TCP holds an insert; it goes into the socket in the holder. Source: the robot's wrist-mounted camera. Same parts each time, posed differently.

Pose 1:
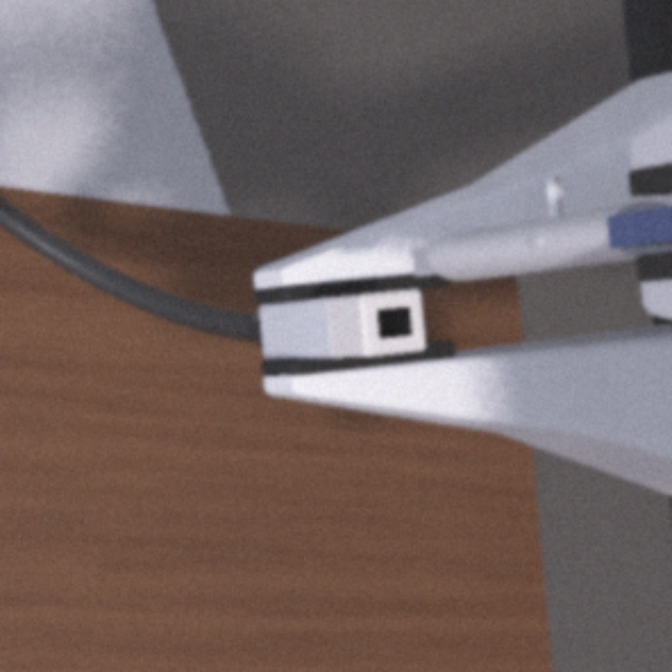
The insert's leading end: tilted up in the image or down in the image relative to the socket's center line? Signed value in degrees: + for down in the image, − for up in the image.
0
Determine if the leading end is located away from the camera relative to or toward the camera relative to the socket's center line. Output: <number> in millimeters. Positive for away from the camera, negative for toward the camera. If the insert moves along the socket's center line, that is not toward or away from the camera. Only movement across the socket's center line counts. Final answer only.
-3.1
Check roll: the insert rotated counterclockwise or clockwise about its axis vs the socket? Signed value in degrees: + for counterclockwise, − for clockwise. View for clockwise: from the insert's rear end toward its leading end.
0
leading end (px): [429, 261]
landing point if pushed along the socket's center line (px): [367, 269]

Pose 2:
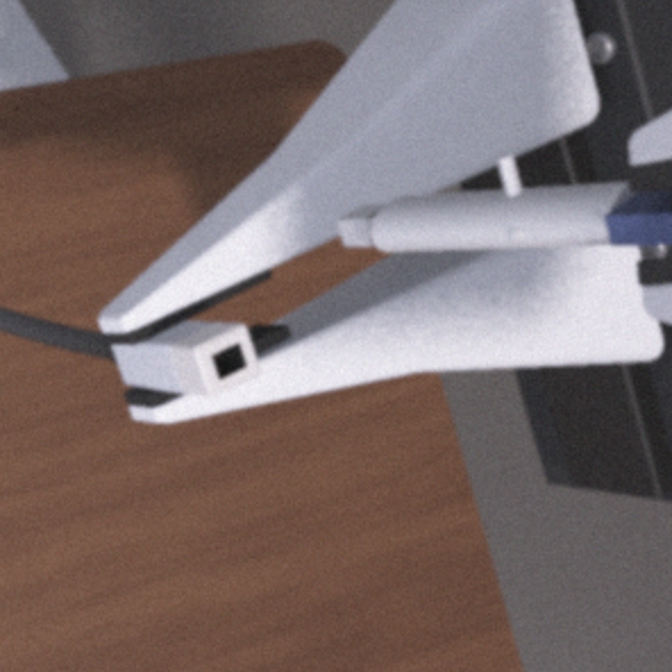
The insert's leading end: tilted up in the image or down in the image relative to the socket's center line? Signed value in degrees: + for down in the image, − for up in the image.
0
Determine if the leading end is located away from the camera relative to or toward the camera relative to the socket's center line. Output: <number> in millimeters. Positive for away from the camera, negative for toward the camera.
-4.9
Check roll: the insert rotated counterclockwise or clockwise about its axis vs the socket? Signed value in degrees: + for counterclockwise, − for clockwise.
3
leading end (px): [352, 225]
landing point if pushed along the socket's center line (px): [202, 235]

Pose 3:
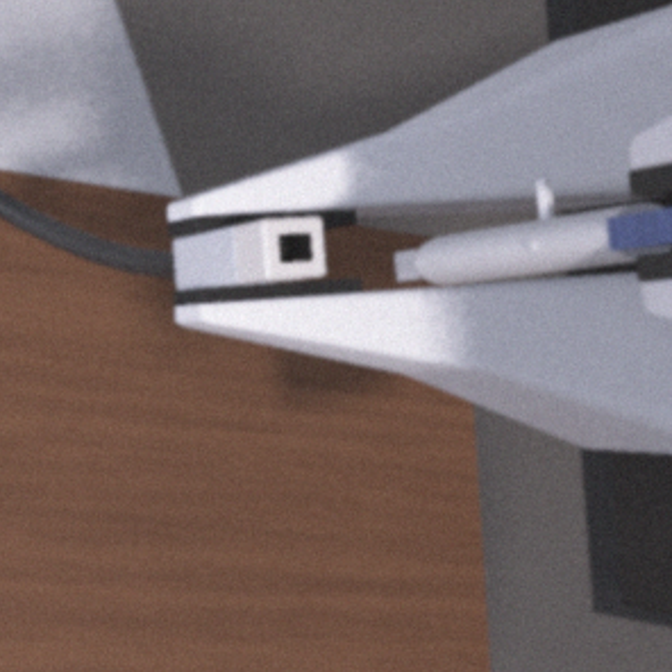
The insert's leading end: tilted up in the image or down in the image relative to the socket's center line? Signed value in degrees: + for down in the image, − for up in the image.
1
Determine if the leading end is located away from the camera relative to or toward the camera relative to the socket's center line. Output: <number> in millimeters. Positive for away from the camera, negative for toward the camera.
2.2
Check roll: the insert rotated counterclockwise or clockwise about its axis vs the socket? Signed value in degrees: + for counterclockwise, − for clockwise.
1
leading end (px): [411, 265]
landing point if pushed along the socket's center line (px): [315, 277]

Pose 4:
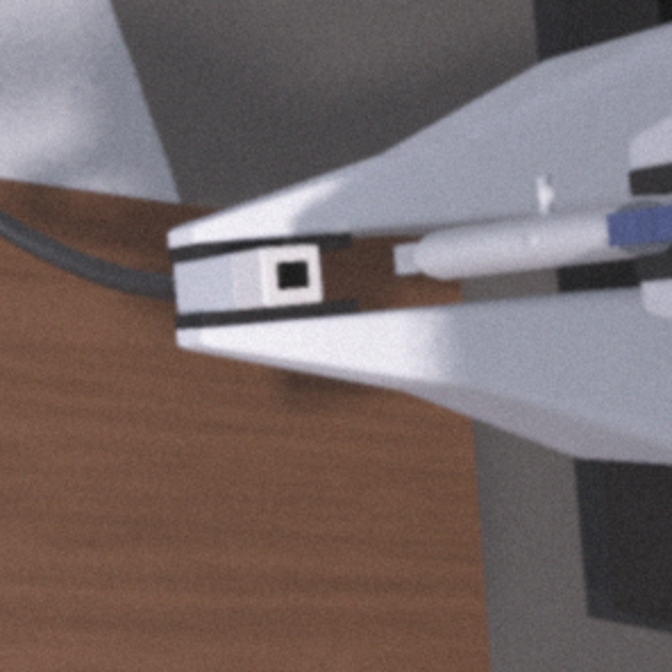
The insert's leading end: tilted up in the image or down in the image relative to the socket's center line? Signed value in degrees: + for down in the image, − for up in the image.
0
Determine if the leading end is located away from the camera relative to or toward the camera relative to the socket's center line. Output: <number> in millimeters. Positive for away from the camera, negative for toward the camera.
0.0
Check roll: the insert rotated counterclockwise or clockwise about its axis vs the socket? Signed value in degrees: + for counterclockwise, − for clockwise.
0
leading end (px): [410, 259]
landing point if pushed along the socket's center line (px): [292, 275]

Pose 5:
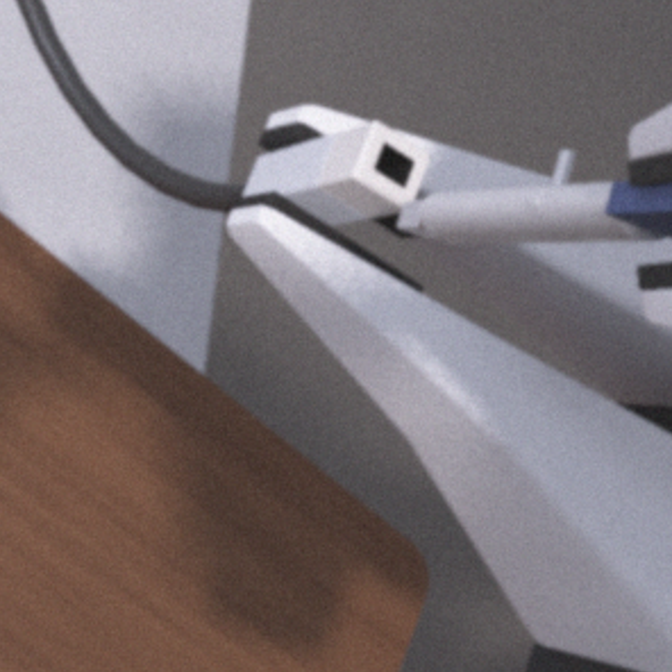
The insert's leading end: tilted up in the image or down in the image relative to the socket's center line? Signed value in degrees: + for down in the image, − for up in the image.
-5
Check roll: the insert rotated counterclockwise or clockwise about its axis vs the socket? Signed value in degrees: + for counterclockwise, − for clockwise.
11
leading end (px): [415, 219]
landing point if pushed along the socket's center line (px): [397, 223]

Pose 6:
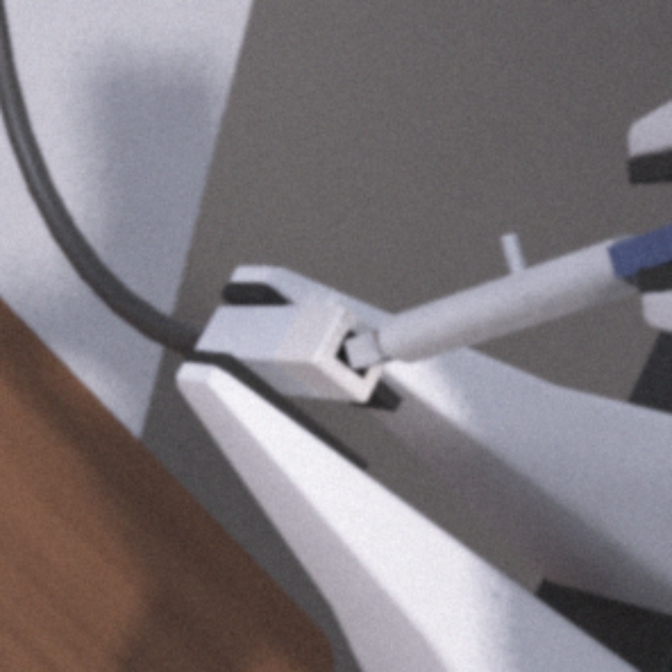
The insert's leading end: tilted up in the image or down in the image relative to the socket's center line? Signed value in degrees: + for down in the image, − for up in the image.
17
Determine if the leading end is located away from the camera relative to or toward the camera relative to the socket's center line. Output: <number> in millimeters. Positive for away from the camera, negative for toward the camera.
-0.1
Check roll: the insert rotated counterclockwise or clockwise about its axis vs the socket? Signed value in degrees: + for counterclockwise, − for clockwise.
37
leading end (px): [361, 353]
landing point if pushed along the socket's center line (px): [355, 353]

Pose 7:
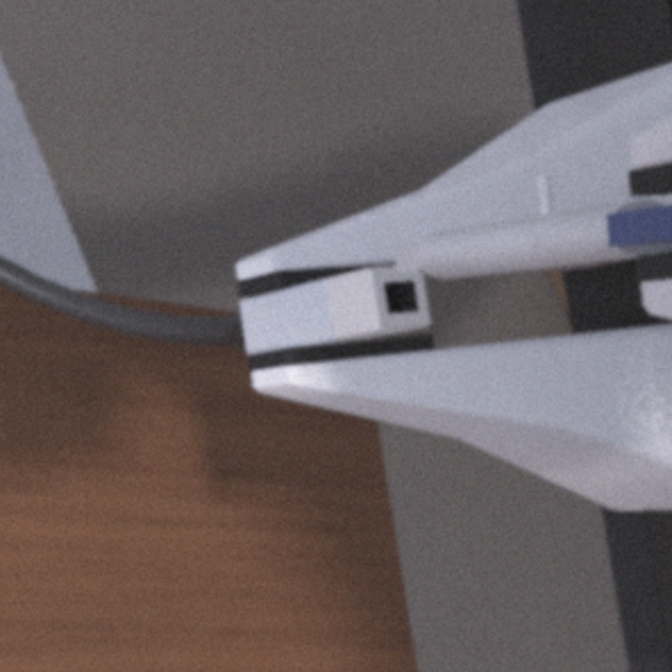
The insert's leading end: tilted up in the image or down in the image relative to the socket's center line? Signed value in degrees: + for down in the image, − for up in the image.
-4
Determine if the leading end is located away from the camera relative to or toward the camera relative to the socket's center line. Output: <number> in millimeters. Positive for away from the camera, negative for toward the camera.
-3.1
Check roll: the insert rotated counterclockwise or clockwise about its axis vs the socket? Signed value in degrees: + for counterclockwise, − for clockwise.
0
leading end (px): [410, 259]
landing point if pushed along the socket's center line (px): [374, 268]

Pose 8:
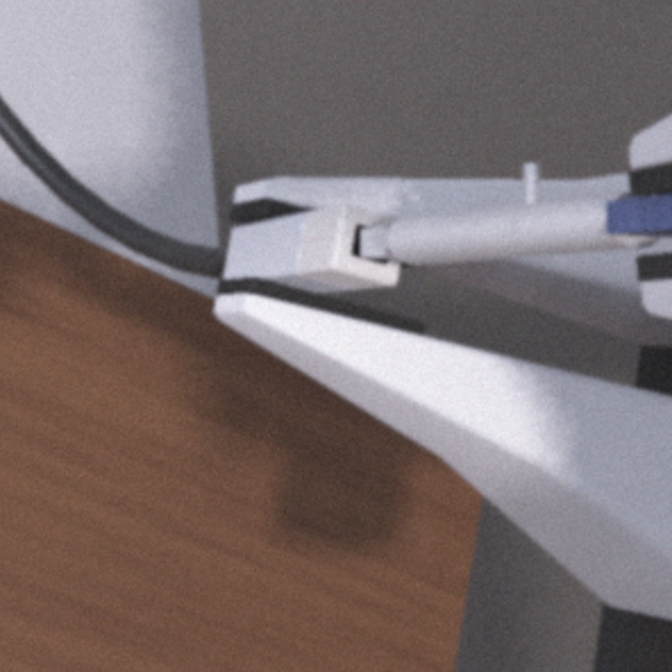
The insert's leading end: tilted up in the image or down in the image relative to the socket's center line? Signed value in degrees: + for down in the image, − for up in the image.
-3
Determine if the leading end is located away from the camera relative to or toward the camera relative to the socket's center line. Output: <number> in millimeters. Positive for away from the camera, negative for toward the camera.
0.1
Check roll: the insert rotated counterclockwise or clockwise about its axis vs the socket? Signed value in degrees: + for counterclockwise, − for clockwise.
12
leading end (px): [374, 244]
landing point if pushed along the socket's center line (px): [372, 244]
